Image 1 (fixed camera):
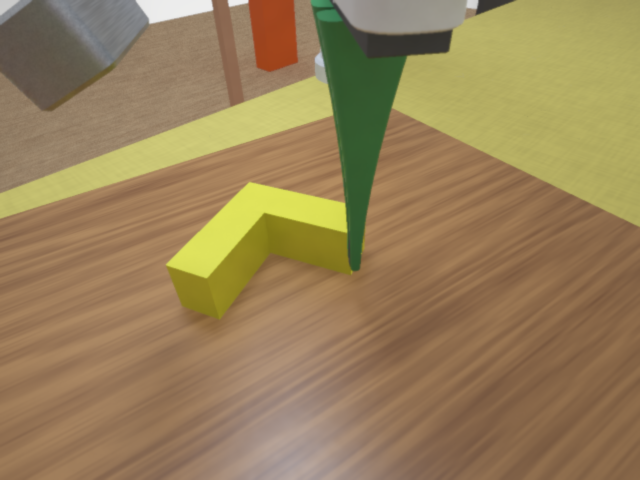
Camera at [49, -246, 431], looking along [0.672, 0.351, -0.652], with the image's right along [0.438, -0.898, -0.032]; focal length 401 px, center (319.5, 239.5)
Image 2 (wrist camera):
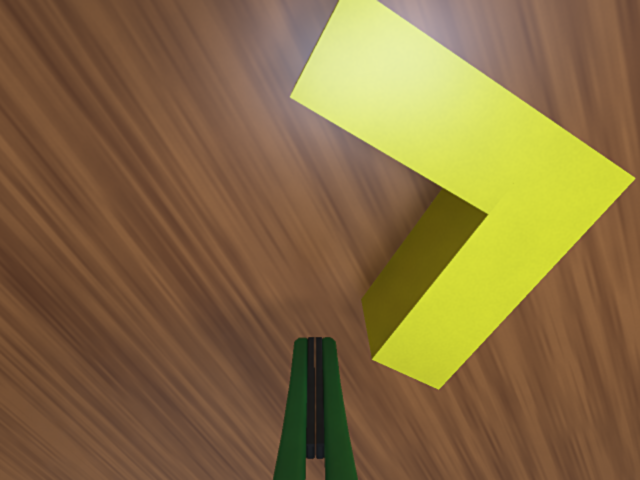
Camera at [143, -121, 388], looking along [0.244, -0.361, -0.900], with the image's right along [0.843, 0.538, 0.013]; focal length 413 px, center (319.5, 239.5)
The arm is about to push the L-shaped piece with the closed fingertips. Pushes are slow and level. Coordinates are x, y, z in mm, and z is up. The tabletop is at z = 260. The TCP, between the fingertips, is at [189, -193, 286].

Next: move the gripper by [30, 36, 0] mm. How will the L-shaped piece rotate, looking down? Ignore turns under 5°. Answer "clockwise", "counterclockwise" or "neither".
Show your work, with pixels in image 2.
The push goes from [315, 342] to [464, 302].
In image 2, it goes mostly right.
The center of mass is at [448, 195]. Projected to the push's height, it's at [459, 208].
The push's line passes below the center of mass.
Pushing right, below the center of mass, turns it counterclockwise.
Answer: counterclockwise

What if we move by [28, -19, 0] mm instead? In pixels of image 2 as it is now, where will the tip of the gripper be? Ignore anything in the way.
[353, 412]
